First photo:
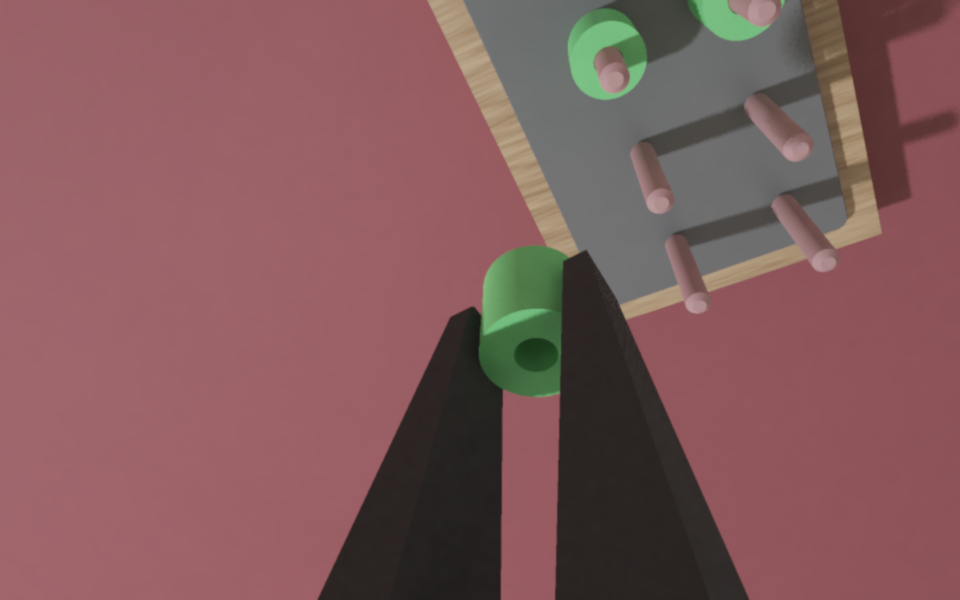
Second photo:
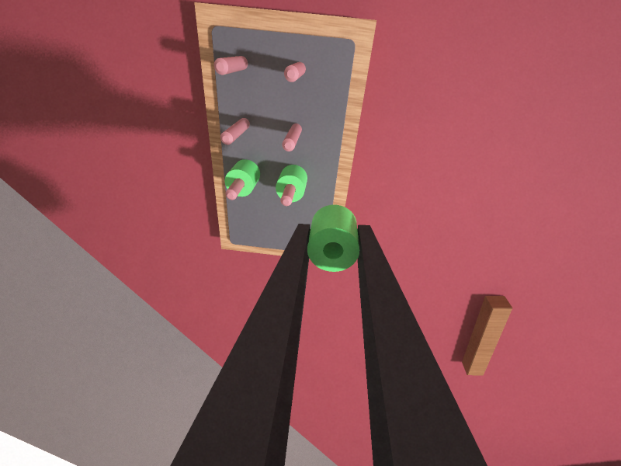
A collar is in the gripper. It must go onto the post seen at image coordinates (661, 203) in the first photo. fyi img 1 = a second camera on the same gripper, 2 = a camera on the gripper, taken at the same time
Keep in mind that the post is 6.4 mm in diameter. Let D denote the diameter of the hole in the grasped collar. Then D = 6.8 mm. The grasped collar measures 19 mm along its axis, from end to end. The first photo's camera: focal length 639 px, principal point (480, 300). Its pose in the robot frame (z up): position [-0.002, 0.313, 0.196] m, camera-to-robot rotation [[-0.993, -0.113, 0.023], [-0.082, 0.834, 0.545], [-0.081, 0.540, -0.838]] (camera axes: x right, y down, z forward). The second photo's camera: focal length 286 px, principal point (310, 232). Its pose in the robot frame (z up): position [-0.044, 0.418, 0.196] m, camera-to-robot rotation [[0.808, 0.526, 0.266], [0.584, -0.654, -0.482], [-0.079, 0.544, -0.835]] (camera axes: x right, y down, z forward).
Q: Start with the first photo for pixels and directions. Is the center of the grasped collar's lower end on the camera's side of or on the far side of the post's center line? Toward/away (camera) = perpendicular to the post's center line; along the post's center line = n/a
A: camera's side
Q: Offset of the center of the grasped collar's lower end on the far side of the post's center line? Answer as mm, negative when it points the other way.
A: -10.3
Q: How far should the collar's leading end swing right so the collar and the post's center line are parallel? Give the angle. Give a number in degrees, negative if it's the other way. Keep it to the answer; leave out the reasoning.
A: 1
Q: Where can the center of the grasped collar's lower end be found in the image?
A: (533, 287)
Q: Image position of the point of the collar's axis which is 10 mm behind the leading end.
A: (534, 321)
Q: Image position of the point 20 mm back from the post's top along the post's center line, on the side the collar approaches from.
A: (676, 243)
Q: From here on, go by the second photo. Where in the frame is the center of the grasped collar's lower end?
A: (334, 224)
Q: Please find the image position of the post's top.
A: (288, 145)
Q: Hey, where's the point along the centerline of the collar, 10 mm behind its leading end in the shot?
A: (333, 237)
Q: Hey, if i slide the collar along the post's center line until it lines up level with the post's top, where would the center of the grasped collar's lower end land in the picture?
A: (334, 180)
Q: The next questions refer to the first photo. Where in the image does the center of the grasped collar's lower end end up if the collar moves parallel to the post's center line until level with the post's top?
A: (535, 189)
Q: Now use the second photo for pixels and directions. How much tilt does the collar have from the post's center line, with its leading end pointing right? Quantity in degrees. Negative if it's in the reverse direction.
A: 1
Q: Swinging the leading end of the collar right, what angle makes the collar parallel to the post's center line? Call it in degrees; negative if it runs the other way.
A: -1
